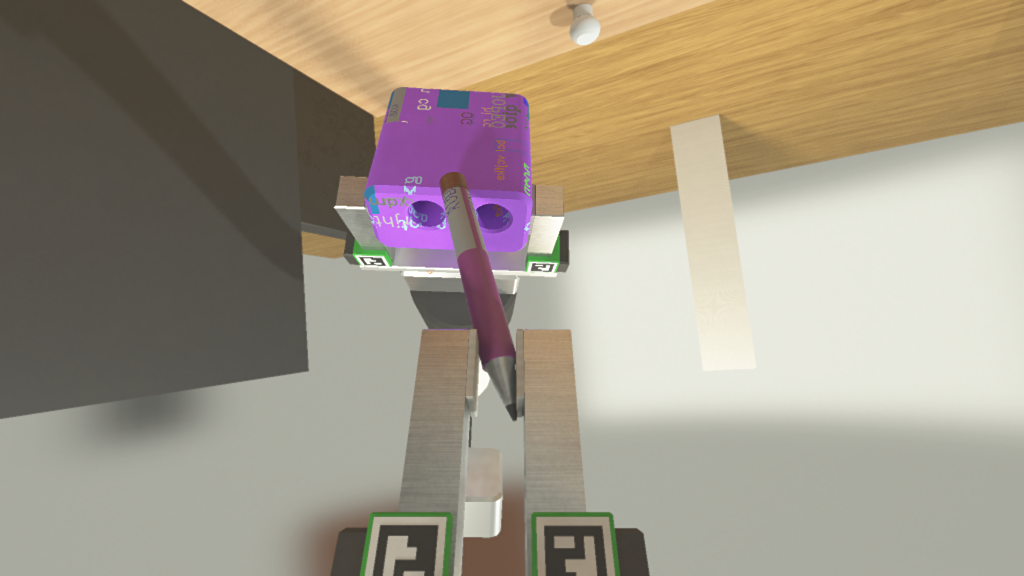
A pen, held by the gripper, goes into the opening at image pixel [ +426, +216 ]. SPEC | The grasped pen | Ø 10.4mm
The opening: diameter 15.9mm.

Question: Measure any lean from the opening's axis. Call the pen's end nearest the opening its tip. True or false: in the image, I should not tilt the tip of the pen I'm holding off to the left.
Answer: True
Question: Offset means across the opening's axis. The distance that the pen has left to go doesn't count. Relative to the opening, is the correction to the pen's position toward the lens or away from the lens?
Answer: Away from the lens
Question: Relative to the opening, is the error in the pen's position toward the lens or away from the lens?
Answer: Toward the lens
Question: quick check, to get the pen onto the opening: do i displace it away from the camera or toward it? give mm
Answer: away from the camera, 23 mm
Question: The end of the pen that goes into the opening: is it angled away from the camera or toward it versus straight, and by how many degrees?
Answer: Away from the camera, 4°
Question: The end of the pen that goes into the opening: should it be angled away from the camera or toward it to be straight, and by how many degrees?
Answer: Toward the camera, 4°
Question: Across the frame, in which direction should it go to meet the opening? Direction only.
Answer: left
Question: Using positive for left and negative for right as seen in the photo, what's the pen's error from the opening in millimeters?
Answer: -8 mm
